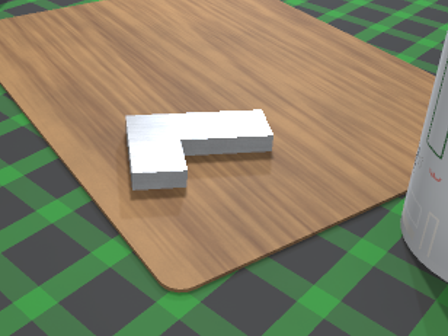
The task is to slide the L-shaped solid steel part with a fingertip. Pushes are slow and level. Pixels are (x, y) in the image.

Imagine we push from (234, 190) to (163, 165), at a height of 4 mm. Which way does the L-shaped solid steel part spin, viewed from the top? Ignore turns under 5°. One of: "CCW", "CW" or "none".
CW
